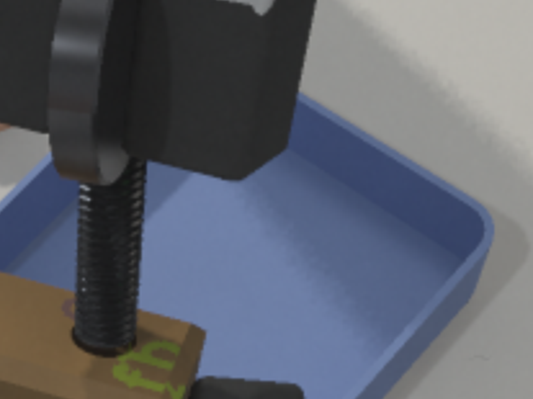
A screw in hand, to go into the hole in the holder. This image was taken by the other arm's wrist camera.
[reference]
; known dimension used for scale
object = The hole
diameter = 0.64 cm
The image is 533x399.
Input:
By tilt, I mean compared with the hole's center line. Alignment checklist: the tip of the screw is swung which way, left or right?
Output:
right
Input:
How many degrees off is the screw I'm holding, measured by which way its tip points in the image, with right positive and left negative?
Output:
5°
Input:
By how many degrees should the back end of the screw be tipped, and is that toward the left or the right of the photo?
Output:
5°, toward the right.
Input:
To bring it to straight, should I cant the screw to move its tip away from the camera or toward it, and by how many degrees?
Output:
Tip away from the camera, 2°
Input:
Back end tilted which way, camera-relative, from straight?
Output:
Away from the camera.
